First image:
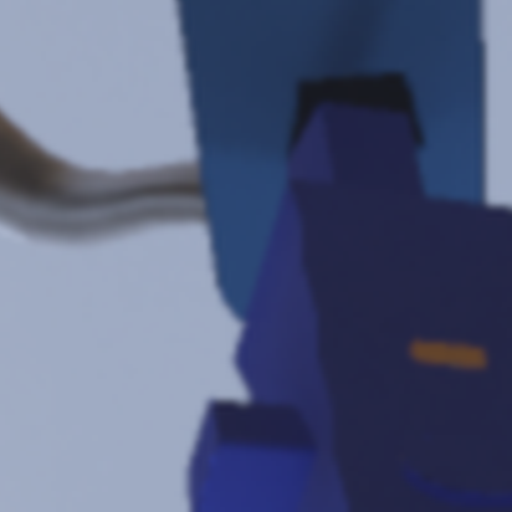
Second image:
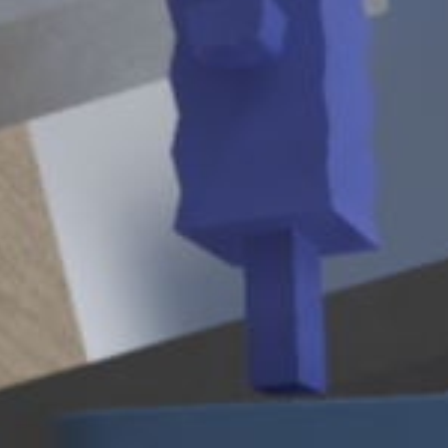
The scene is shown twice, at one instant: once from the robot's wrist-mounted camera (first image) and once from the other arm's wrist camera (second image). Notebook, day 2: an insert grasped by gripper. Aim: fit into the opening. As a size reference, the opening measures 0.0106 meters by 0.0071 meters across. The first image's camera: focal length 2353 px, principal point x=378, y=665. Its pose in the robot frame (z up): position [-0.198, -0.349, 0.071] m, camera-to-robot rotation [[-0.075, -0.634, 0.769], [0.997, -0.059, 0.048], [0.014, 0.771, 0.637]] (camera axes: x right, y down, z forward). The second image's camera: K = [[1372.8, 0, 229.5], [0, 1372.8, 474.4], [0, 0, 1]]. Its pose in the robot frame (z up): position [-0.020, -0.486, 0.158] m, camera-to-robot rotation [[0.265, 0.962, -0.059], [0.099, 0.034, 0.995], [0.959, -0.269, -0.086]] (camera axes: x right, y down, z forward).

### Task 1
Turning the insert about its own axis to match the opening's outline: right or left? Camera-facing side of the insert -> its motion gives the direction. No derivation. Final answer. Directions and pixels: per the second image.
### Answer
right
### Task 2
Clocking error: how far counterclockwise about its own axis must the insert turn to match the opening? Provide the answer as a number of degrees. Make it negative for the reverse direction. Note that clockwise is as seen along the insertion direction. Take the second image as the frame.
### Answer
18.3
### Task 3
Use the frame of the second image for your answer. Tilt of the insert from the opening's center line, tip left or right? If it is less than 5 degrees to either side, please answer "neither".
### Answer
neither
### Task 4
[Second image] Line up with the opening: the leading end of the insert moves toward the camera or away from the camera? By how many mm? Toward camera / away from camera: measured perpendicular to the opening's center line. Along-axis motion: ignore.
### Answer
0 mm
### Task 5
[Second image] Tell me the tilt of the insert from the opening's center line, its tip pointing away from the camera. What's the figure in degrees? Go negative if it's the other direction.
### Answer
-3.1
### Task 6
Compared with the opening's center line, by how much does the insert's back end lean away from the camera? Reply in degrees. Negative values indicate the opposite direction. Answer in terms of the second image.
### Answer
3.1
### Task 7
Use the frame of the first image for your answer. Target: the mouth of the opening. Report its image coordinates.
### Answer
x=354, y=115
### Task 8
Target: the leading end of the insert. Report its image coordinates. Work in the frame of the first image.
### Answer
x=353, y=137
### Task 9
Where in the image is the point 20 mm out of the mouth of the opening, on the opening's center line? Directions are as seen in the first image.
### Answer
x=374, y=299
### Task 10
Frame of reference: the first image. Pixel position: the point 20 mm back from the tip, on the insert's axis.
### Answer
x=388, y=323
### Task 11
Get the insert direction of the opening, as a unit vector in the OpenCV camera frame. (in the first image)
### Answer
[-0.08, -0.79, 0.61]
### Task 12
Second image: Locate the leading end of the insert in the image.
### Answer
x=285, y=390
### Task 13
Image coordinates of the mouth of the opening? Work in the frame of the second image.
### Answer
x=284, y=411
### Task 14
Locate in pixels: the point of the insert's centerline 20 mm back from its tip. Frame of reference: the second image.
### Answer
x=278, y=206
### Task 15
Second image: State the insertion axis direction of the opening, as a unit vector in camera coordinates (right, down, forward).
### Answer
[0.04, 1.00, -0.04]
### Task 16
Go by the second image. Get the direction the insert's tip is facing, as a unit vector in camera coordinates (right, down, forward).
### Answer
[0.03, 1.00, -0.09]
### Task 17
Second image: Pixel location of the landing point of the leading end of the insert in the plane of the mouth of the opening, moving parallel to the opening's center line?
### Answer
x=286, y=411
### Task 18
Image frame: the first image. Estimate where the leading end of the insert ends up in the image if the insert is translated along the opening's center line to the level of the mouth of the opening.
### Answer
x=351, y=118
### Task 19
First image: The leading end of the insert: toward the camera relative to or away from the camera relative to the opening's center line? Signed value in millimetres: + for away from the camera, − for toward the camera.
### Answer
0
